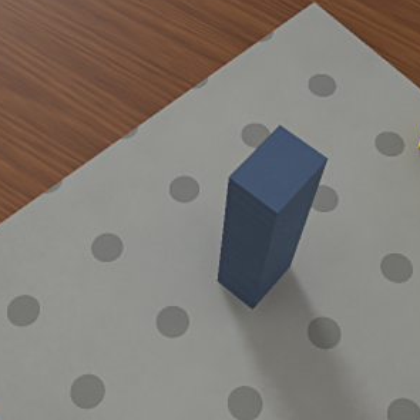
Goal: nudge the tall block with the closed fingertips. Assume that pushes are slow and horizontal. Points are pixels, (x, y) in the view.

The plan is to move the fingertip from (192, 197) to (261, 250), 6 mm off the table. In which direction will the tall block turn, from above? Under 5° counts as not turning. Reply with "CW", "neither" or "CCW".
CW
